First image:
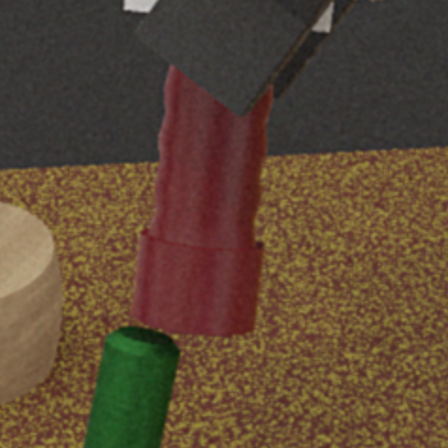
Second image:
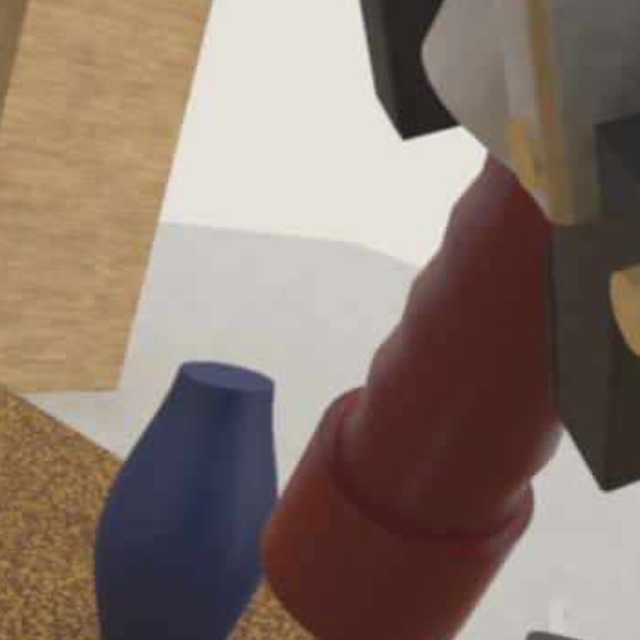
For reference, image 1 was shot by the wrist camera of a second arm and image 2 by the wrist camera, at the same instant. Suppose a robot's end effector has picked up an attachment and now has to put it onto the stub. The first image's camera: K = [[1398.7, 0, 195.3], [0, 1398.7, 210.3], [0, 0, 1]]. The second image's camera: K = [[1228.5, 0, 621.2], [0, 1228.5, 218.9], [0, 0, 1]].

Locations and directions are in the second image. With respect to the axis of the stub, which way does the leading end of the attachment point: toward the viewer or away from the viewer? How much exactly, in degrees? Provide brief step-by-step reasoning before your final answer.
Leading end at (367, 570)
30 mm back along its center line: (485, 368)
If it were straight, that would be at (456, 362)
The difference has a component of 7.3 px away from the viewer
At about 5.89 px/mm, that's 7.3 / 5.89 = 1.2 mm
Its back end leans asin(1.2 / 30) = 2° that way, so its leading end points toward the viewer
Answer: 2° toward
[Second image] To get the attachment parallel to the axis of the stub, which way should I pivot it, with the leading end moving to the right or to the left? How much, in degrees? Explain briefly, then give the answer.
Leading end at (367, 570)
30 mm back along its center line: (485, 368)
If it were straight, that would be at (456, 362)
The difference has a component of 29.2 px to the right
At about 10.1 px/mm, that's 29.2 / 10.1 = 2.9 mm
Its back end leans asin(2.9 / 30) = 6° that way, so its leading end points to the left
Answer: 6° right
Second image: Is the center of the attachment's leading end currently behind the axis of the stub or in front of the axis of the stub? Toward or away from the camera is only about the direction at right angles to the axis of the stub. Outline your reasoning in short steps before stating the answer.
The second image: leading end at (367, 570), stub at (414, 566)
The first image: leading end at (192, 321), stub at (145, 335)
Let g be the gap along the axis, d the offset away from the second image's camera, and s the offset to the right in the second image
s ≈ -4.6 mm
In the second image it looks -2.3 mm out along the axis: 0.72 g + 0.7 d + 0.01 s = -2.3
In the first image it looks 4.4 mm out along the axis: 0.96 g - 0.19 d + 0.19 s = 4.4
Solving: g = 4.0 mm, d = -7.4 mm
Answer: In front
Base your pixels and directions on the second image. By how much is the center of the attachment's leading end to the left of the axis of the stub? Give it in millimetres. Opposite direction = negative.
+4.6
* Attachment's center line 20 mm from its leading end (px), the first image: (204, 220)
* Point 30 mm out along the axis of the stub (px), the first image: (176, 185)
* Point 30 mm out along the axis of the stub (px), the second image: (501, 371)
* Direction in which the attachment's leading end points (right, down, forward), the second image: [-0.47, 0.79, 0.40]
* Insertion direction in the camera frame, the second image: [-0.38, 0.81, 0.44]
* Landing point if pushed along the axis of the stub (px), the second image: (357, 595)
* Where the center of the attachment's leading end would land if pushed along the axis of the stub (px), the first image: (188, 341)
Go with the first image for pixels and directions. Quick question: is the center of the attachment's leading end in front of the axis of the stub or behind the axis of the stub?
Behind
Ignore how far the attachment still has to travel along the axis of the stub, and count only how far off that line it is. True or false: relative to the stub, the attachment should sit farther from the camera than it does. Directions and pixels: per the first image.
False
